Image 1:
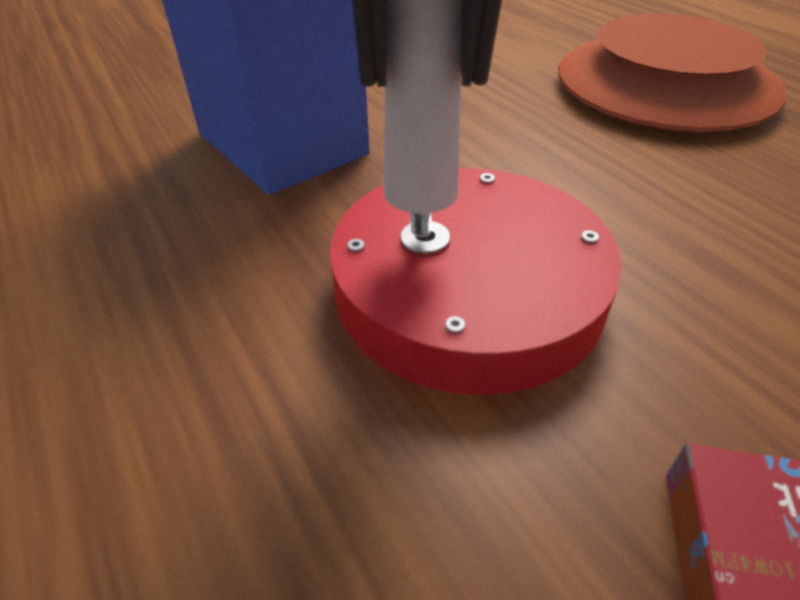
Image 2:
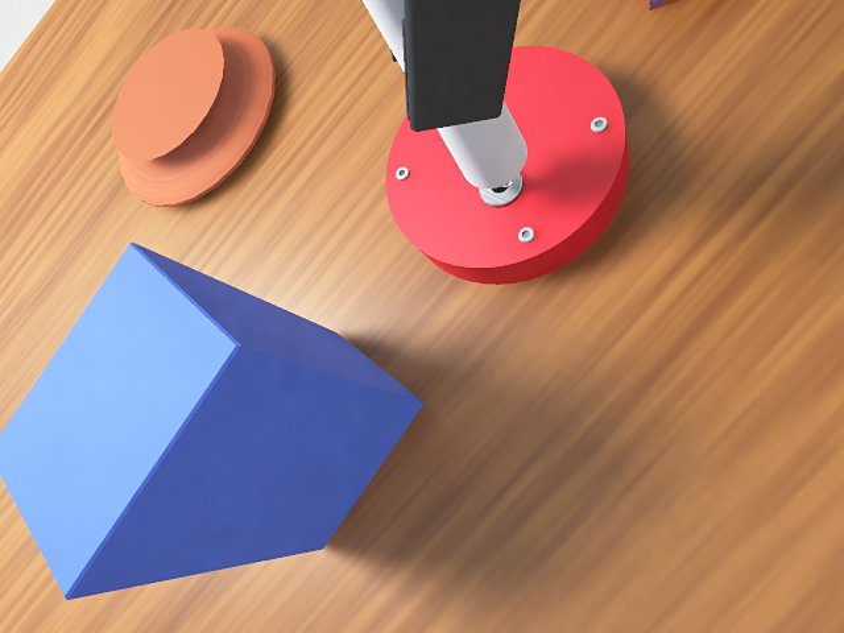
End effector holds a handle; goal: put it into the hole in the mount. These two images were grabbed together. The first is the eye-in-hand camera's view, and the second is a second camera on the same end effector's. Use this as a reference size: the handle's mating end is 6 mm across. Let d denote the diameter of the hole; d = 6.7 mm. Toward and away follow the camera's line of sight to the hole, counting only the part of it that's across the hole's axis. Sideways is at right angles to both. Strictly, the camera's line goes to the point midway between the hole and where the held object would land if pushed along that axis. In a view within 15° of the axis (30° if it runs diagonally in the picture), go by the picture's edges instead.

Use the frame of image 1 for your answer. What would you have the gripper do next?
Shift the handle 1 mm to the right and 3 mm further from the camera. Then slide it straight in.
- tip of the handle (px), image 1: (420, 231)
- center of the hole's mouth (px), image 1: (425, 235)
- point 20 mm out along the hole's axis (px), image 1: (426, 177)
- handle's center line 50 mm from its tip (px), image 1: (423, 59)
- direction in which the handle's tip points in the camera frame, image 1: [0.01, 0.72, 0.70]
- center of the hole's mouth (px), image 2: (499, 184)
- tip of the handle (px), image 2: (505, 179)
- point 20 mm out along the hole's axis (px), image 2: (481, 152)
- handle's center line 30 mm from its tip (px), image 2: (477, 127)
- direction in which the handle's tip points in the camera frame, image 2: [0.40, 0.27, 0.88]
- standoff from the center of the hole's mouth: 4 mm
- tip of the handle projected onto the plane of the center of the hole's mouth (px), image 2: (508, 184)
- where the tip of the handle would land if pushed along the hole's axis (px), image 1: (420, 240)
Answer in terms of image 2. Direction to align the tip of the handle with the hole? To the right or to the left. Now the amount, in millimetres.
left, 2 mm
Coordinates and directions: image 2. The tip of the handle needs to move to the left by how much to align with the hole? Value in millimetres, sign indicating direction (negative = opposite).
2
